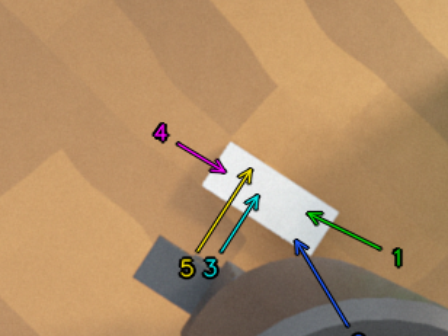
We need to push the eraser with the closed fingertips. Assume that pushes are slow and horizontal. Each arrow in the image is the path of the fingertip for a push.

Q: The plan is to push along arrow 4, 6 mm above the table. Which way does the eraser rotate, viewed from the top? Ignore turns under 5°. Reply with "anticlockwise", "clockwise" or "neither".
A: neither
